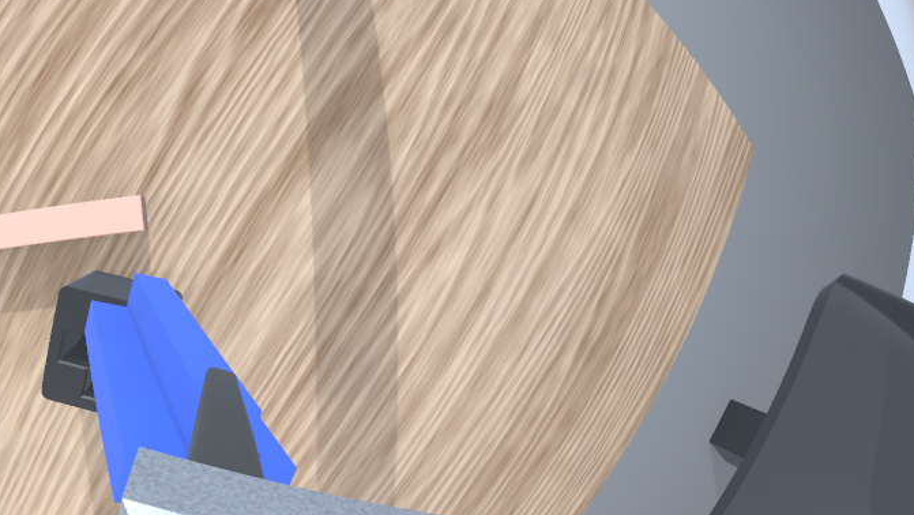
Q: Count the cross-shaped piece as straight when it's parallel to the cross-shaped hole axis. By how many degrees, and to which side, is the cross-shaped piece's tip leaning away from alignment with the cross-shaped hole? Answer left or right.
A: 14 degrees, left
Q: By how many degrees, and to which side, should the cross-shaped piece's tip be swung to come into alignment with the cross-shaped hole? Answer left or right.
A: 14 degrees, right
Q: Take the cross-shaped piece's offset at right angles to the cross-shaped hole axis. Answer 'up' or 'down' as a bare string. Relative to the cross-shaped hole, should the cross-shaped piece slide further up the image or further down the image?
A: down
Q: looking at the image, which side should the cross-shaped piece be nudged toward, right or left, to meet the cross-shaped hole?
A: left
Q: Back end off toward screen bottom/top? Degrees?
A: Toward screen bottom, 10°
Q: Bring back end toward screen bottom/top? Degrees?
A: Toward screen top, 10°
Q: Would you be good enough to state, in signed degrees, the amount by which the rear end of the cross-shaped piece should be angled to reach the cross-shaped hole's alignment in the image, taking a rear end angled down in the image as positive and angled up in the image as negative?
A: -10°
